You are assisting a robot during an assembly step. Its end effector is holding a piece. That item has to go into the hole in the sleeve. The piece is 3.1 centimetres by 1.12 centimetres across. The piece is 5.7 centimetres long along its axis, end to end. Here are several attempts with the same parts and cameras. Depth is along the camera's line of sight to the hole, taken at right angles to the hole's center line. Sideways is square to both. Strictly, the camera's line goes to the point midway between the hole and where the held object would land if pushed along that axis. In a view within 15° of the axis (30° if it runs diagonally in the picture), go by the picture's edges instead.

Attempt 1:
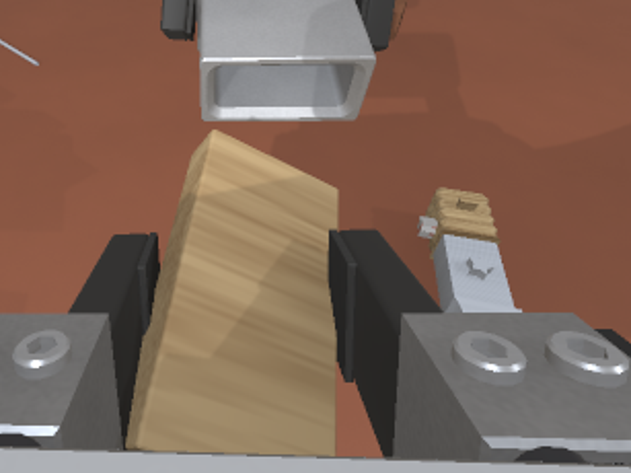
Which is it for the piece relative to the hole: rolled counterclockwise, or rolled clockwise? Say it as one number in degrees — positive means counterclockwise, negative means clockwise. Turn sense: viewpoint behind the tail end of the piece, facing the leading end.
-27
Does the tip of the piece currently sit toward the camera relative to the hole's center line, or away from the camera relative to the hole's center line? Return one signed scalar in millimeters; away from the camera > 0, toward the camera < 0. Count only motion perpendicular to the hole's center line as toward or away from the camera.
0.5
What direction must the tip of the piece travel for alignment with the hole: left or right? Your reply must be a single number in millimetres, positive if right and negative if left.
6.3
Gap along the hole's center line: 23.8 mm

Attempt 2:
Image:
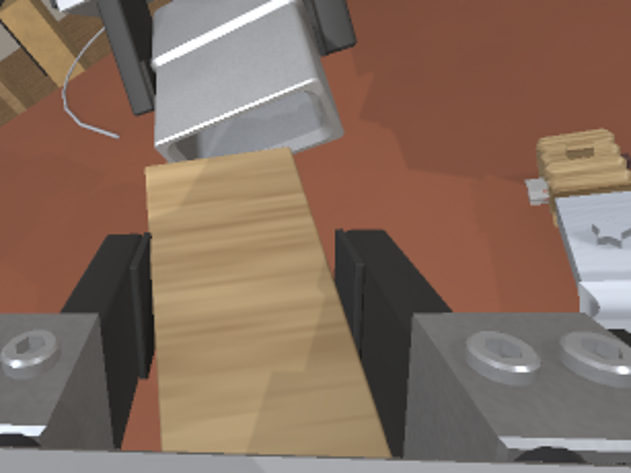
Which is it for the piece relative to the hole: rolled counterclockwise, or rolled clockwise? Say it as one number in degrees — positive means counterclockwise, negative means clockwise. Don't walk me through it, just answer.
-25
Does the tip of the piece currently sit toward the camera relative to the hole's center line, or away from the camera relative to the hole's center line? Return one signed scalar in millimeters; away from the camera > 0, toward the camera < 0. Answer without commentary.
-2.3
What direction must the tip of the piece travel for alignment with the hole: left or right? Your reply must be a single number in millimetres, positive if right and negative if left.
7.5
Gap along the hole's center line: 9.9 mm

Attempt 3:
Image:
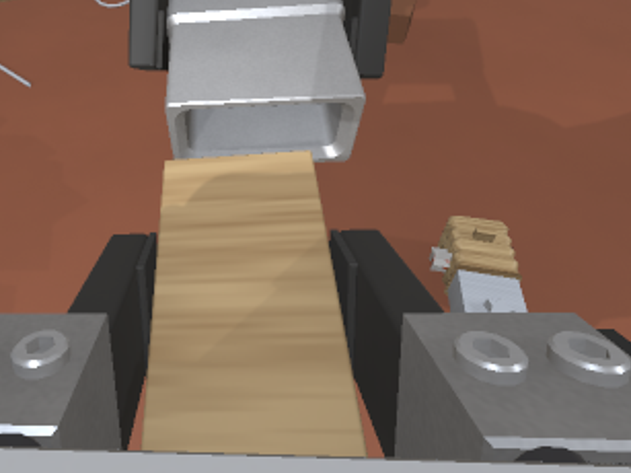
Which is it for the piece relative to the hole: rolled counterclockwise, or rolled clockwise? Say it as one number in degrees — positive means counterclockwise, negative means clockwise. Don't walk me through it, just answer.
3
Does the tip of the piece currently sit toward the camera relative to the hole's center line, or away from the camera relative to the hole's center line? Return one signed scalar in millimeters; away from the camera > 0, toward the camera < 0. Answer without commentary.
4.2
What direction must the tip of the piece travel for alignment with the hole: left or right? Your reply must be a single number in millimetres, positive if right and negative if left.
5.8
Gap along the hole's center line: 6.2 mm

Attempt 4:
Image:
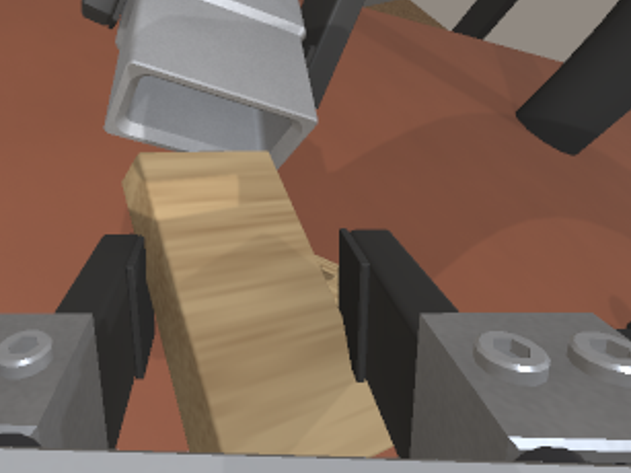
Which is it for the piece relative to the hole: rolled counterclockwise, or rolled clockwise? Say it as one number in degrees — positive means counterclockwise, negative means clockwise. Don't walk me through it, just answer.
-2
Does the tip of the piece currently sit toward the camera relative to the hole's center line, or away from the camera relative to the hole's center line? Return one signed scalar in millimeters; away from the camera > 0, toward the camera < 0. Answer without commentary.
5.8
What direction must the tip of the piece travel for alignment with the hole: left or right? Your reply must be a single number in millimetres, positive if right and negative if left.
2.3
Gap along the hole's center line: 5.7 mm

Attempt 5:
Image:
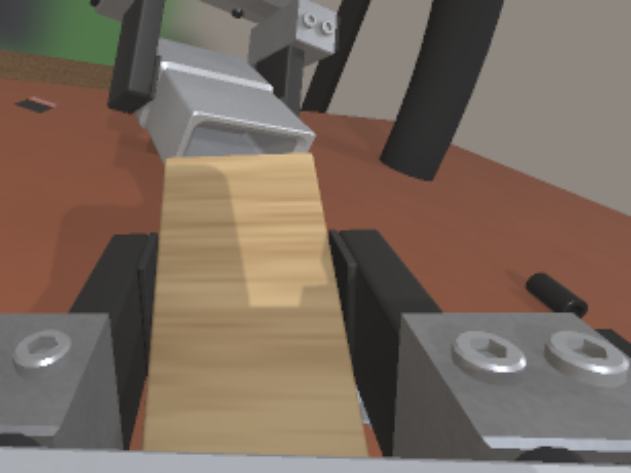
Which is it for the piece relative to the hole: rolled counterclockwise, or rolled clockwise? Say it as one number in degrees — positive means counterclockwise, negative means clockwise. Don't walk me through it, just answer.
28
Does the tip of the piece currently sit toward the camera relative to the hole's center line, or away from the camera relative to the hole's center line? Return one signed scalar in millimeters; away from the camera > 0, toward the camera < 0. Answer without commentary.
-18.5
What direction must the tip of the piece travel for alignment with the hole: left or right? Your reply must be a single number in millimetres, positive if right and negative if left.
3.7
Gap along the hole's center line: 23.1 mm

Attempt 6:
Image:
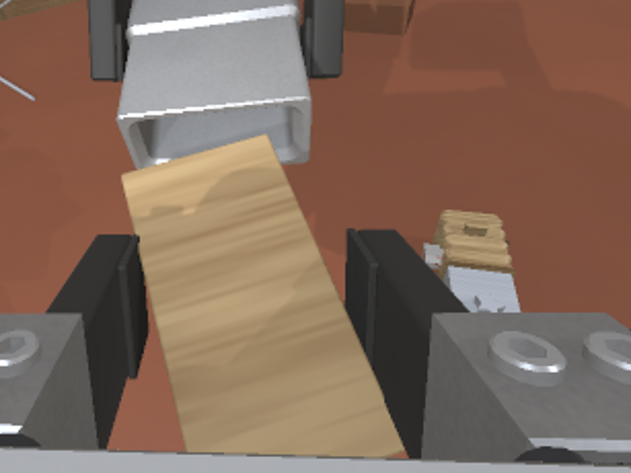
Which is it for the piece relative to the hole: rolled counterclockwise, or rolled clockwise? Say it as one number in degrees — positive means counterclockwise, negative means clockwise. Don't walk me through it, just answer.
-5
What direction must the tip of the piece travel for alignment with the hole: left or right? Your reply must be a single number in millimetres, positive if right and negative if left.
4.3
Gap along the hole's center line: 7.2 mm

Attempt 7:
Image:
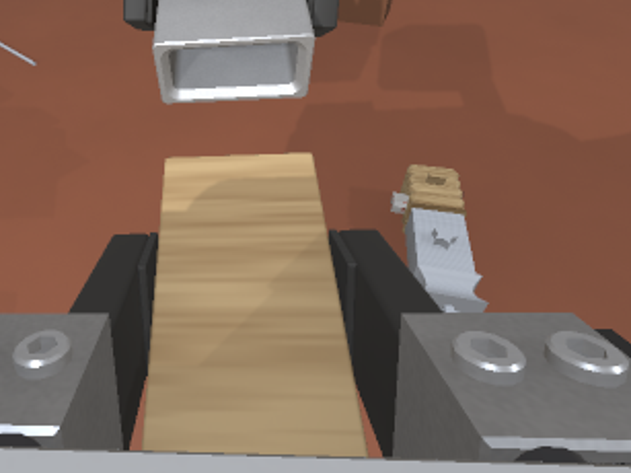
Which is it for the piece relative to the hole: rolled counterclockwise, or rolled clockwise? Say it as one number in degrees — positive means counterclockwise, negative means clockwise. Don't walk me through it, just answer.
0
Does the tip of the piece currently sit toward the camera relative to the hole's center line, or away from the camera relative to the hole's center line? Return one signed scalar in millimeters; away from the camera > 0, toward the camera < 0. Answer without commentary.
0.0
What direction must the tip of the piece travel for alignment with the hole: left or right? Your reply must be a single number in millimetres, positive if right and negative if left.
0.0
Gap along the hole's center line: 33.3 mm

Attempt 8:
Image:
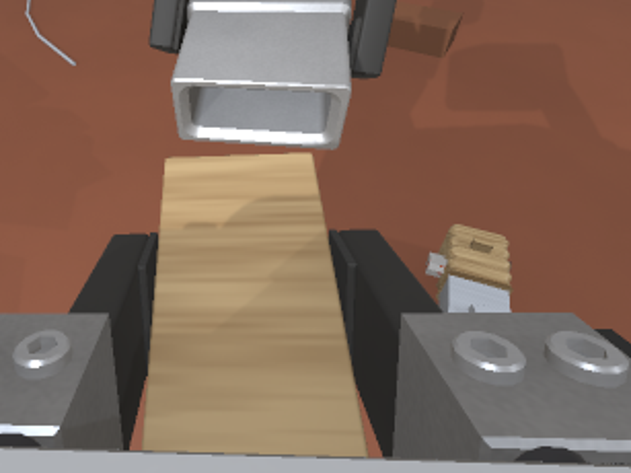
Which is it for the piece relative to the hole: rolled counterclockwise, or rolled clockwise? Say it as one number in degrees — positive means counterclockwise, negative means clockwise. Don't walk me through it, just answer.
0
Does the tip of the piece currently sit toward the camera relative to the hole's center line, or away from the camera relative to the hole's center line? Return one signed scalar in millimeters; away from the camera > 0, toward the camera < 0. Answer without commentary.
0.2
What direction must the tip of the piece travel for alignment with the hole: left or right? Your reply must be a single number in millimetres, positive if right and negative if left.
2.7
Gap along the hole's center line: 17.2 mm
